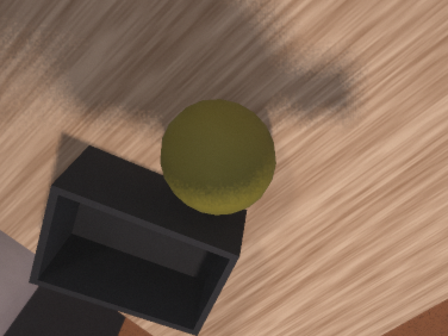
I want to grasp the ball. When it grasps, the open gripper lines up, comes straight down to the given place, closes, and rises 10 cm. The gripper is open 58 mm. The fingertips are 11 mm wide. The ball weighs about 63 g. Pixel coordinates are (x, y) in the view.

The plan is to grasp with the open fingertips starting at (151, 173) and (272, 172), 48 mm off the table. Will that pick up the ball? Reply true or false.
false
